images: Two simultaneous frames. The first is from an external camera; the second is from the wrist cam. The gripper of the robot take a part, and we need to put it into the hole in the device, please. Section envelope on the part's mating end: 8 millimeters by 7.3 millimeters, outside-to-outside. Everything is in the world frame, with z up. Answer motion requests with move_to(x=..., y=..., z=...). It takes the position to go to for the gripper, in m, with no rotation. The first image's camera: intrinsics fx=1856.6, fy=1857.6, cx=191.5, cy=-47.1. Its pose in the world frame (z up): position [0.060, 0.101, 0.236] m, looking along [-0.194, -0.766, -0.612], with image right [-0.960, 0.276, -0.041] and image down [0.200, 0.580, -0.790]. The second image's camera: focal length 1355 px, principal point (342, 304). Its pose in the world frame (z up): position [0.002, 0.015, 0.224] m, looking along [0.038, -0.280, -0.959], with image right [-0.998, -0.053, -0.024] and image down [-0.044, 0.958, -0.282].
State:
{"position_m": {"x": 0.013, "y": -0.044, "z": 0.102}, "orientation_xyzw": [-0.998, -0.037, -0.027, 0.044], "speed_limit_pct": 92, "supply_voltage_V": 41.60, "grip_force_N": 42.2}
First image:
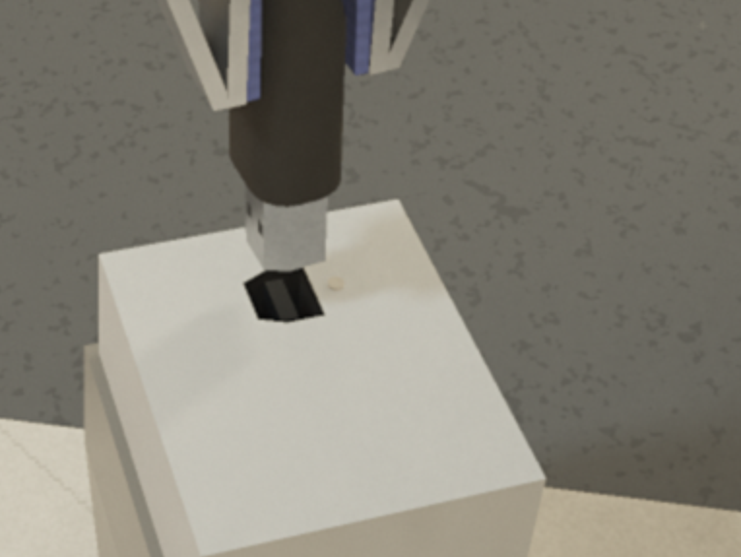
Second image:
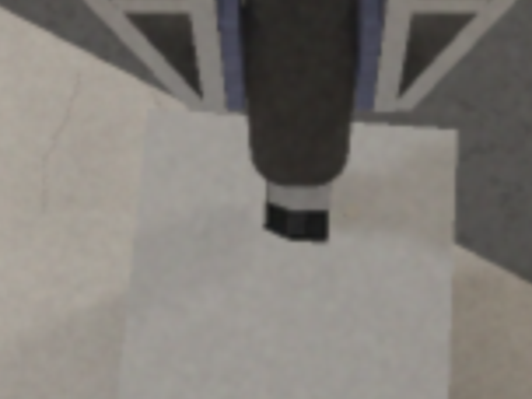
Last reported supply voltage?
41.60 V
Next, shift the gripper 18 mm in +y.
move_to(x=0.013, y=-0.026, z=0.102)
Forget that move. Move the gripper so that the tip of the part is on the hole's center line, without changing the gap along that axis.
move_to(x=0.013, y=-0.043, z=0.102)
